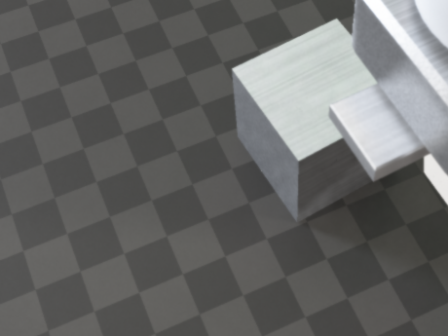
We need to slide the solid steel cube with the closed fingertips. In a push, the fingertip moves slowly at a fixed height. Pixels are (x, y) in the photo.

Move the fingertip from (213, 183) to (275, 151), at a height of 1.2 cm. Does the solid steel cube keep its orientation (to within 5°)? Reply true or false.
true
